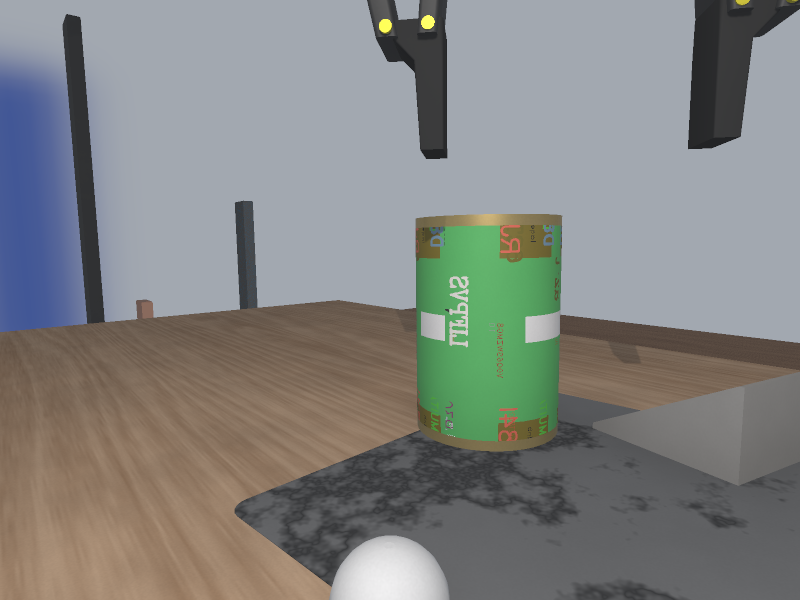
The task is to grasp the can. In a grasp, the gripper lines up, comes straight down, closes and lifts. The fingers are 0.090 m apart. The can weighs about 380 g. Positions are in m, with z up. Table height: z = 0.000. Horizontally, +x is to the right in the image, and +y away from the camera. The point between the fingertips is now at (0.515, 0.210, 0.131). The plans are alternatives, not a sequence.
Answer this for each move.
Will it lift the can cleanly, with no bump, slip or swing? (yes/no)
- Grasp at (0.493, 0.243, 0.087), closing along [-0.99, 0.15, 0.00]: no
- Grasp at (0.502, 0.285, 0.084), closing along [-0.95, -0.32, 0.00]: yes
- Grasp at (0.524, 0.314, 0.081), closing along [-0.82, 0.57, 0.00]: no
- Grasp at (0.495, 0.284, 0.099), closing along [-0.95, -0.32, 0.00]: yes
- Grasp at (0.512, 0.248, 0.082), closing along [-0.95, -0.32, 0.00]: no
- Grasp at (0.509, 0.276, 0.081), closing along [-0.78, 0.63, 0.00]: no
